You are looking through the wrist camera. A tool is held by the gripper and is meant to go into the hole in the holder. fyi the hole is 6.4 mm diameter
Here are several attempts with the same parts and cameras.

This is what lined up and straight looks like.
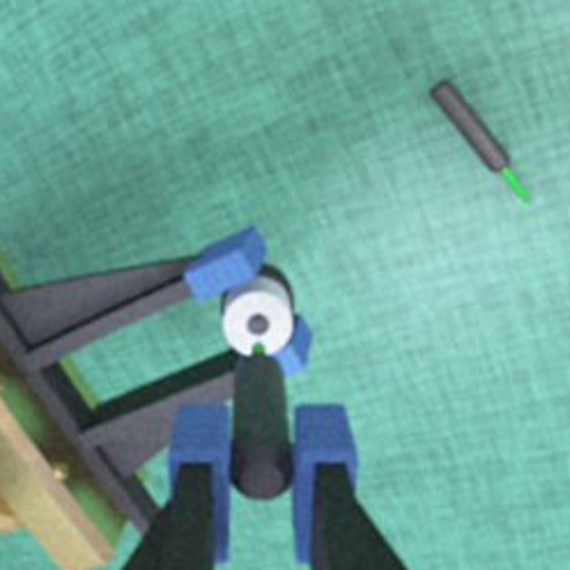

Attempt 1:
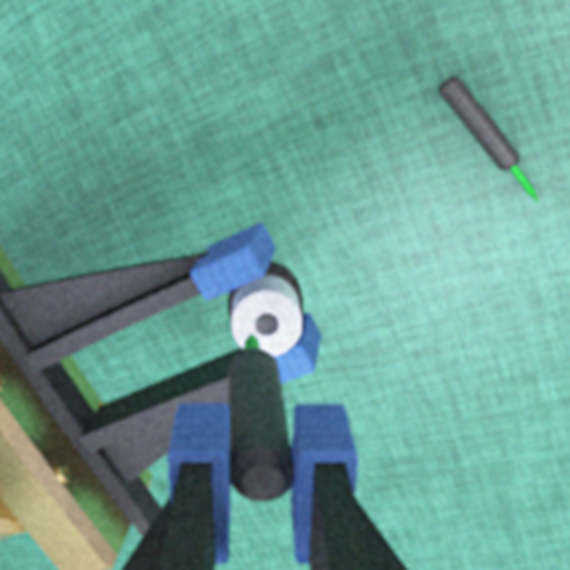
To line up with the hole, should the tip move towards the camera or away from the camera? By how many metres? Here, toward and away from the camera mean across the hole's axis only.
away, 0.0001 m
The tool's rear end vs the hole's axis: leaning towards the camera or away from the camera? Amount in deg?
away, 2 degrees
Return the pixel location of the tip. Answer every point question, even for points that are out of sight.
(251, 333)
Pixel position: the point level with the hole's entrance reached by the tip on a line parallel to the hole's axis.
(251, 324)
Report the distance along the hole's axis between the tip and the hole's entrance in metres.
0.0060 m

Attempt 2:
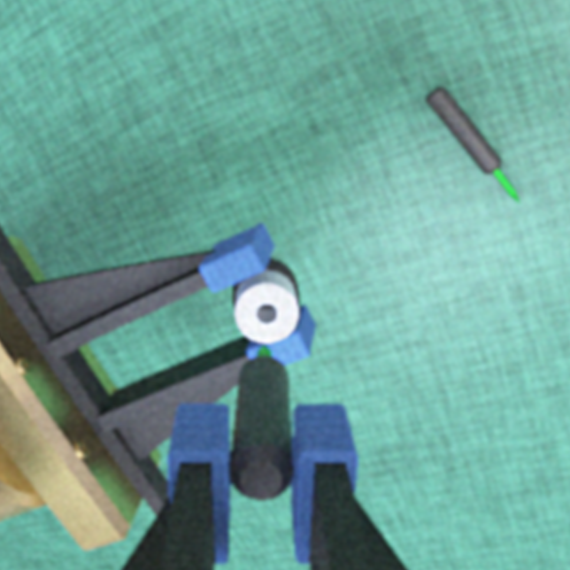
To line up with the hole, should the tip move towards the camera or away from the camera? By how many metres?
away, 0.0019 m
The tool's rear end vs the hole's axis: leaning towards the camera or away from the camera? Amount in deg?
towards, 2 degrees
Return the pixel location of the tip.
(264, 345)
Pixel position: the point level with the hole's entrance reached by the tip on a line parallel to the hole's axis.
(263, 307)
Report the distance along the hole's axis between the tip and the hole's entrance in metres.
0.0280 m

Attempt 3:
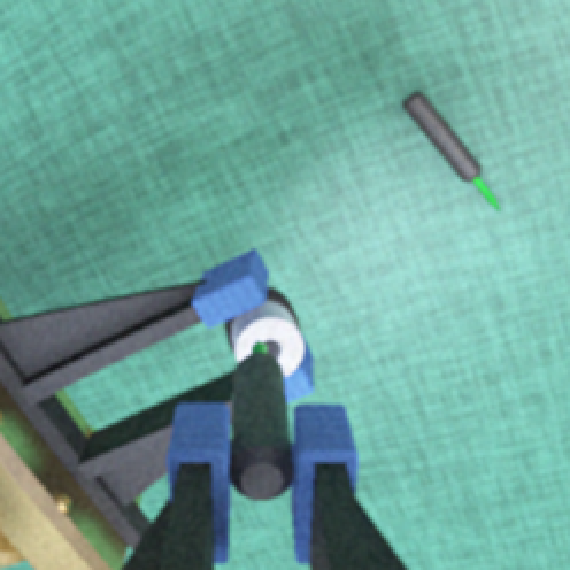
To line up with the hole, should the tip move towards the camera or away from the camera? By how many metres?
away, 0.0070 m
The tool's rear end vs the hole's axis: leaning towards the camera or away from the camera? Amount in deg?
towards, 2 degrees
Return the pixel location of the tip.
(258, 340)
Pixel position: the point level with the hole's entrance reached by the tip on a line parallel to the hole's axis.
(254, 328)
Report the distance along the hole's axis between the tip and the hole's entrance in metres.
0.0080 m

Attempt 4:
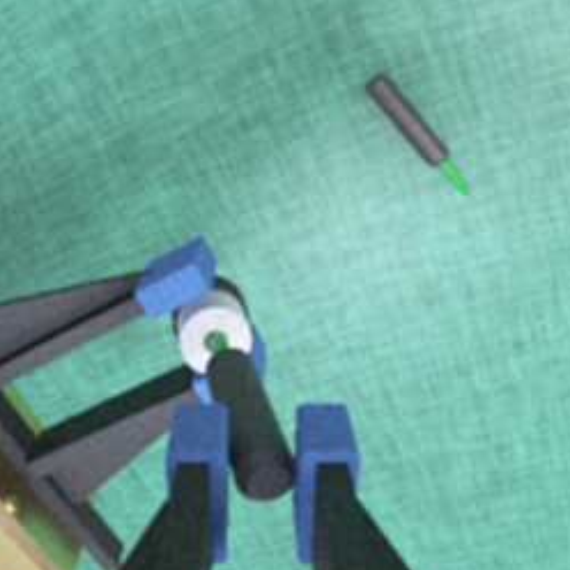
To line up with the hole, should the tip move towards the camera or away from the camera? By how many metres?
away, 0.0034 m
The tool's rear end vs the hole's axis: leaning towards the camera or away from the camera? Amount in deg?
away, 3 degrees
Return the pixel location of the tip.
(216, 331)
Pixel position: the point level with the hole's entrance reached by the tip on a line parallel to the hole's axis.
(215, 328)
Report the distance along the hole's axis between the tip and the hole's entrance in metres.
0.0020 m

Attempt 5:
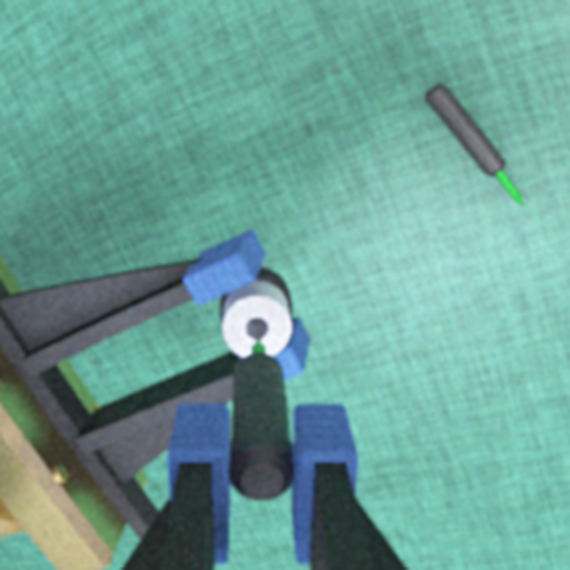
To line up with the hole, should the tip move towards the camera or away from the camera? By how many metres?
away, 0.0012 m
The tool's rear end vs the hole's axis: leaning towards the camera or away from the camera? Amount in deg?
0 degrees
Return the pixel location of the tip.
(258, 340)
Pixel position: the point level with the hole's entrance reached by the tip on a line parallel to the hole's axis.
(257, 324)
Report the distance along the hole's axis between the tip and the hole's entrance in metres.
0.0114 m

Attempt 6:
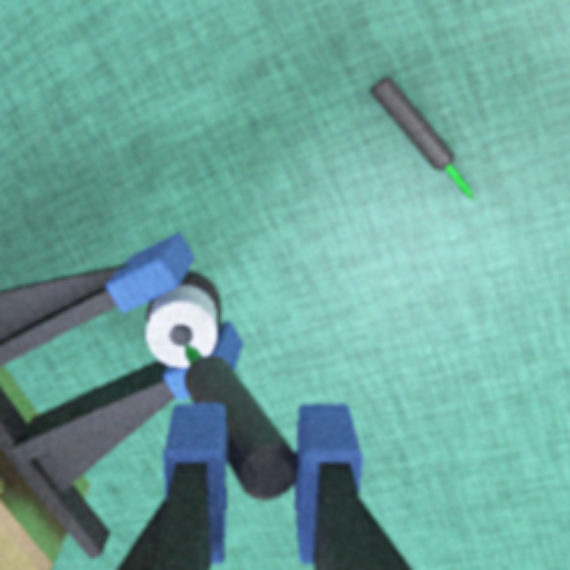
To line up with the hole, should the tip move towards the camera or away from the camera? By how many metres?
away, 0.0012 m
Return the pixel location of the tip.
(185, 344)
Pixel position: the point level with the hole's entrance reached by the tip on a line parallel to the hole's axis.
(187, 331)
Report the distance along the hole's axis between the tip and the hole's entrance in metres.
0.0087 m

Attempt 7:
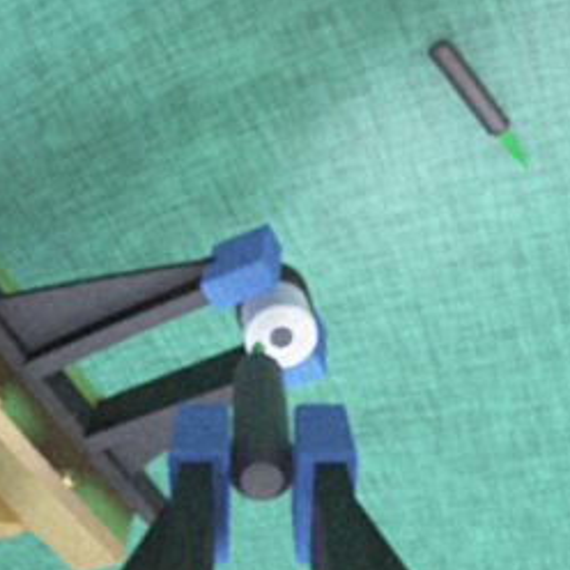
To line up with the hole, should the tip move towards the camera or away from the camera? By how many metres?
away, 0.0017 m
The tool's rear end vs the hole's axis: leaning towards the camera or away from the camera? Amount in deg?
towards, 9 degrees
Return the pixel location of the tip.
(258, 340)
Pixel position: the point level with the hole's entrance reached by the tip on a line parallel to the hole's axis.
(257, 336)
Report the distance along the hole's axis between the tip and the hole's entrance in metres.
0.0018 m
